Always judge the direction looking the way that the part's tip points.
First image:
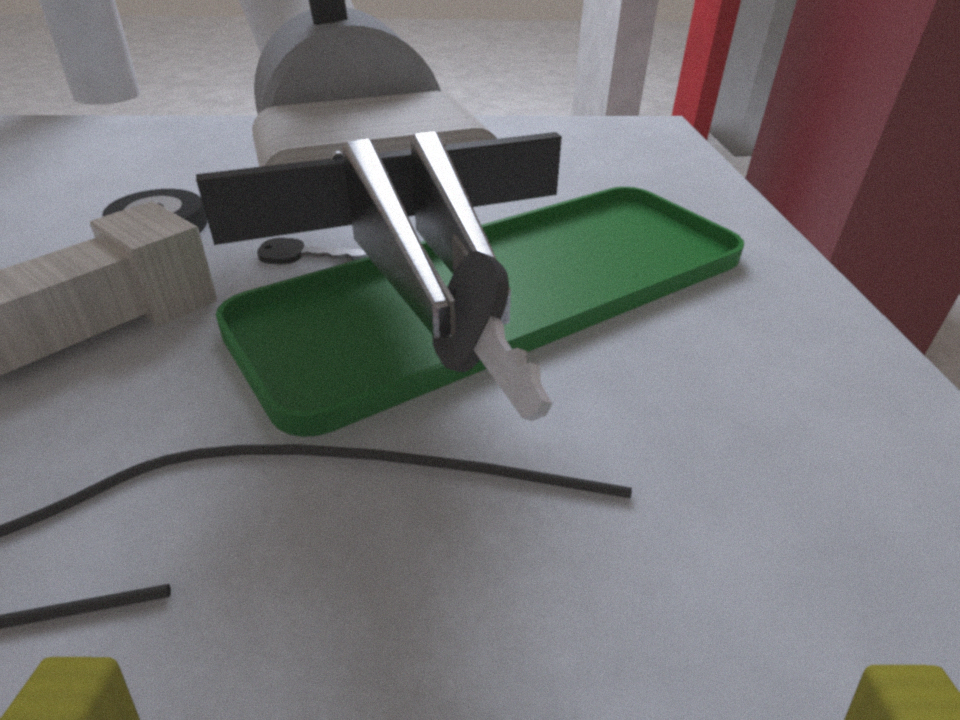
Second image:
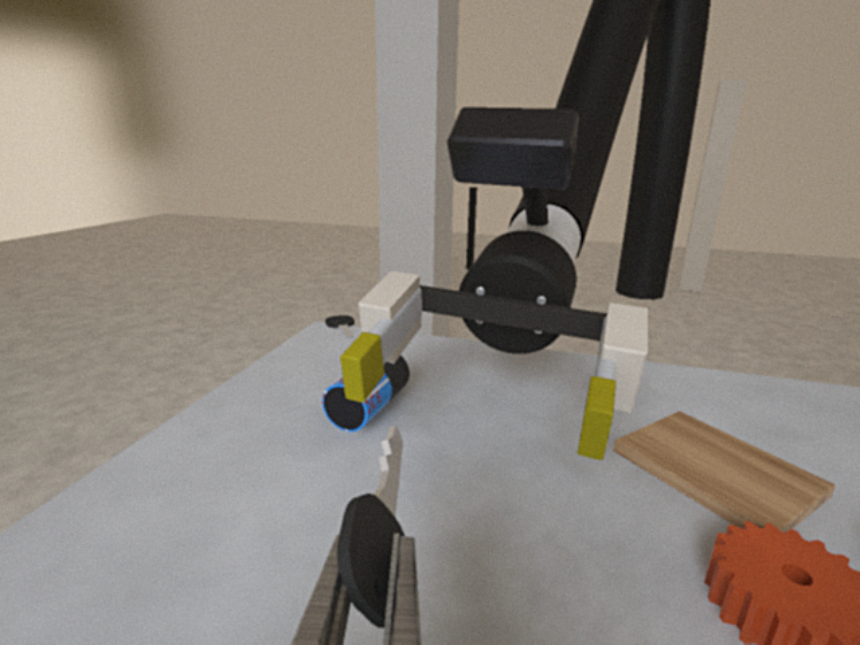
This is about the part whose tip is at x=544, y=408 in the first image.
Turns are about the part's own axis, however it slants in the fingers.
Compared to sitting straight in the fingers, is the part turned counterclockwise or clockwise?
Counterclockwise
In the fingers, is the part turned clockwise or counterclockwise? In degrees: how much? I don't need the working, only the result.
30° counterclockwise
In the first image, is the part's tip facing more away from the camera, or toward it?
Toward
